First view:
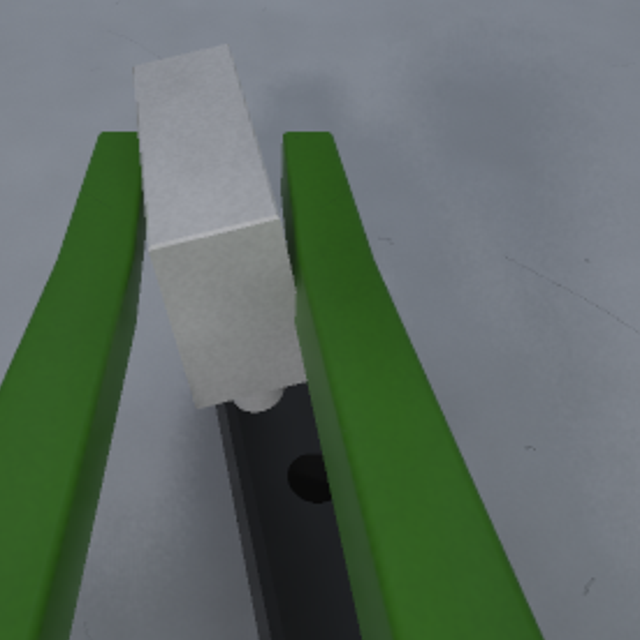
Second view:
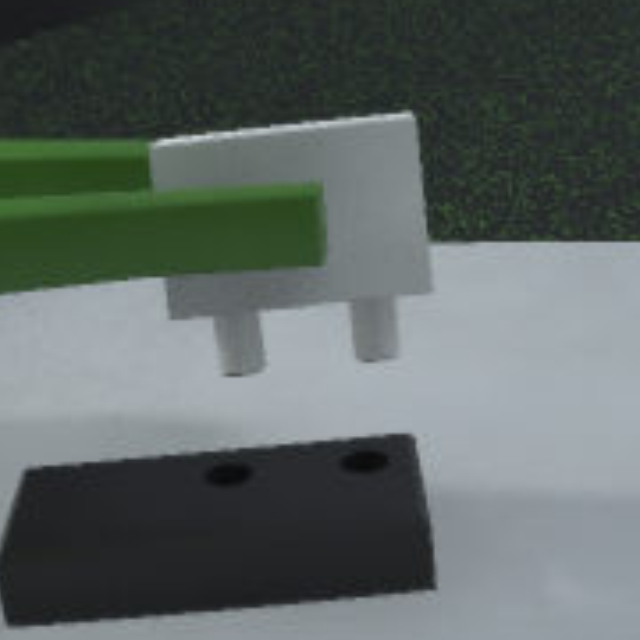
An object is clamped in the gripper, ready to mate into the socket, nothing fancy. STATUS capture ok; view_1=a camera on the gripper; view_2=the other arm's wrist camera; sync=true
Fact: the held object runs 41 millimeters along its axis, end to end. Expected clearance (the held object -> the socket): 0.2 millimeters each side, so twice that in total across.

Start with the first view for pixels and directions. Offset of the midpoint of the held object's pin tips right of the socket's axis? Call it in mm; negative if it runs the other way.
-9

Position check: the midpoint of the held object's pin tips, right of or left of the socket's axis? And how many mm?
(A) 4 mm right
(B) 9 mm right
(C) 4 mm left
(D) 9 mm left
D

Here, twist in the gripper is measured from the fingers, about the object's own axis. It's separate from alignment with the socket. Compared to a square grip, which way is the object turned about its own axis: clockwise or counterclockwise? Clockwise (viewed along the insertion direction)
Counterclockwise

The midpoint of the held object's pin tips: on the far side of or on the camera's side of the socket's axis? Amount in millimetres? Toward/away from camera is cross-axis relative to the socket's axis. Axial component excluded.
2 mm to the far side

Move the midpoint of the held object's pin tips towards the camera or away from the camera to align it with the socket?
Towards

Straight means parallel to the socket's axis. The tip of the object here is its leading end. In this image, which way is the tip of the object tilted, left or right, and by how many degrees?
Right, 11 degrees

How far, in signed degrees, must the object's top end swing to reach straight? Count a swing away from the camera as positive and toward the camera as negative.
+4°

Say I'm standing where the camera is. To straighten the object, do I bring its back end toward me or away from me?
Away
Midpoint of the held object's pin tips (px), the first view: (245, 331)
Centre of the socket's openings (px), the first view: (297, 414)
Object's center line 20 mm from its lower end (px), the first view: (222, 239)
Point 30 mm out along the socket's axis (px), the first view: (304, 273)
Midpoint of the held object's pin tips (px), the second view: (310, 364)
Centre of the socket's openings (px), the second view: (296, 468)
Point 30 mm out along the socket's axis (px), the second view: (278, 306)
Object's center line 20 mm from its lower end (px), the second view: (297, 250)
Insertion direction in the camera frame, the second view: [0.05, 0.93, 0.37]
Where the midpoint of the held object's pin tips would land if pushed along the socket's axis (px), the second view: (319, 445)
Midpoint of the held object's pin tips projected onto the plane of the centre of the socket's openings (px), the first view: (244, 401)
